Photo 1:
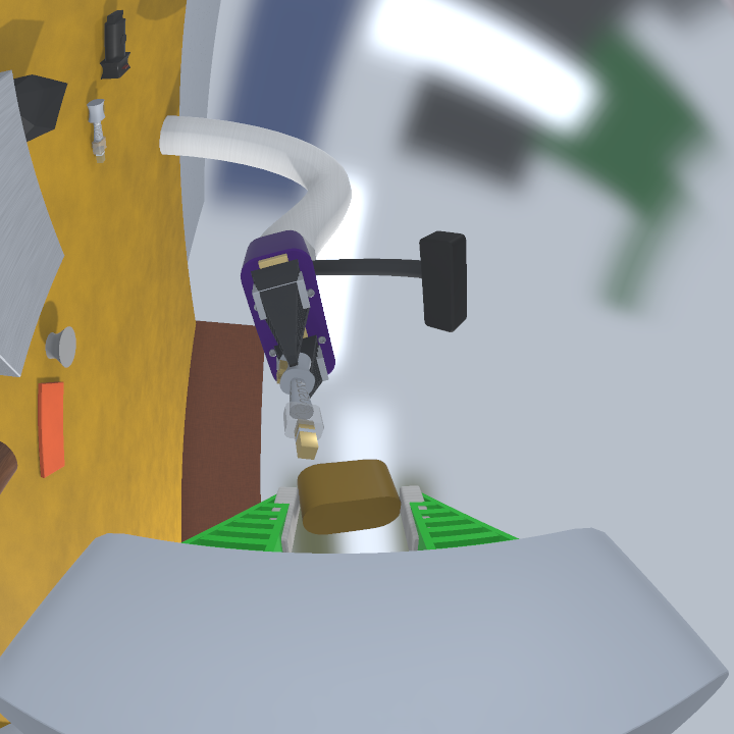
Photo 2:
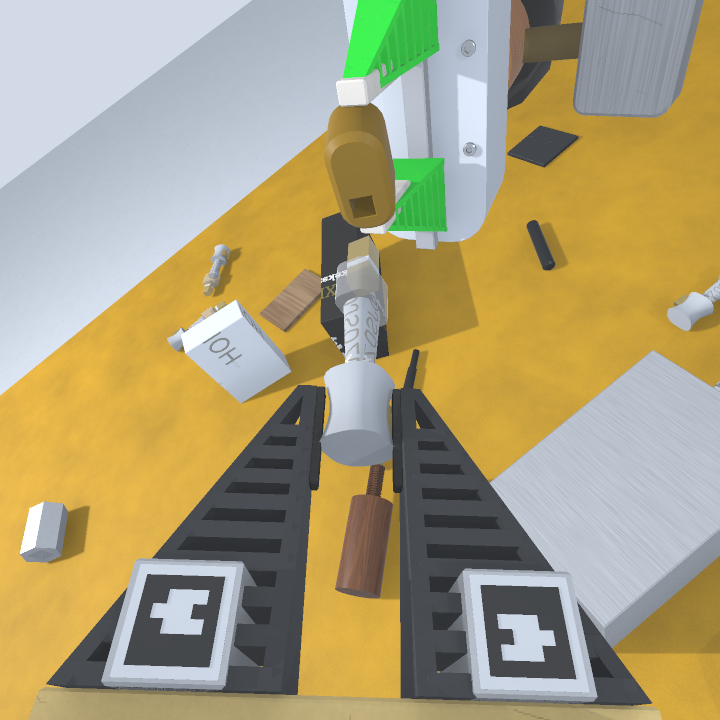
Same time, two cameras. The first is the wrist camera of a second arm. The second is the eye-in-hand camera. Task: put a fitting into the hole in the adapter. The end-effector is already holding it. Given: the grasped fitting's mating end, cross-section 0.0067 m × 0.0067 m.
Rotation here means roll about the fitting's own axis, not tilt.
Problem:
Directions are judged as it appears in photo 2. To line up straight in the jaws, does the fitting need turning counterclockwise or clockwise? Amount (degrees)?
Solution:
29° clockwise
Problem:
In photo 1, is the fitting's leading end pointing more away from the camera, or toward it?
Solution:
Toward
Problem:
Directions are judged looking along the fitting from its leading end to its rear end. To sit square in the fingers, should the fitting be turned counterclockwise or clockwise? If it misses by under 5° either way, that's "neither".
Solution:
Counterclockwise
